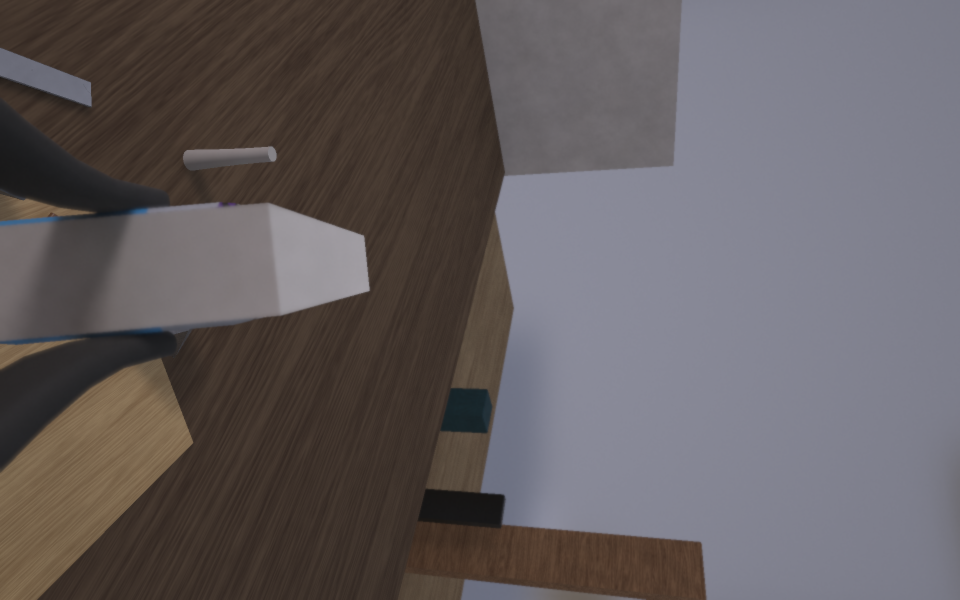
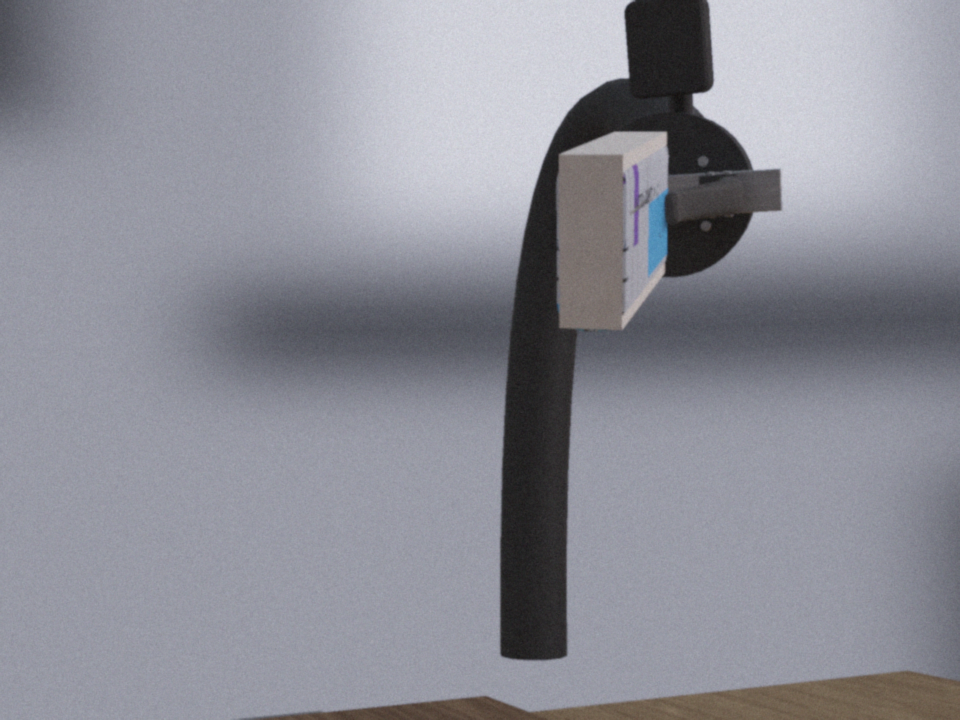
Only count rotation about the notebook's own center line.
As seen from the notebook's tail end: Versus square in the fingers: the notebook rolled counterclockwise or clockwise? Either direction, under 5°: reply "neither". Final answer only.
neither
